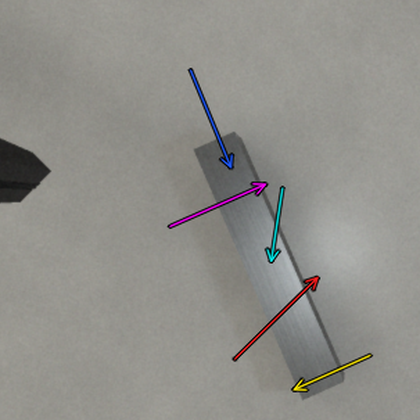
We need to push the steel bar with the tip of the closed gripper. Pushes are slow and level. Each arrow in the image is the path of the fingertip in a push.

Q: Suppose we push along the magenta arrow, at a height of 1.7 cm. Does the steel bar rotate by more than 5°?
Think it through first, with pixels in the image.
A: The push goes from (169, 226) to (265, 184).
In the image, it goes mostly right.
The center of mass is at (270, 264).
The push's line passes above the center of mass.
Pushing right, above the center of mass, turns it clockwise.
Answer: Yes.
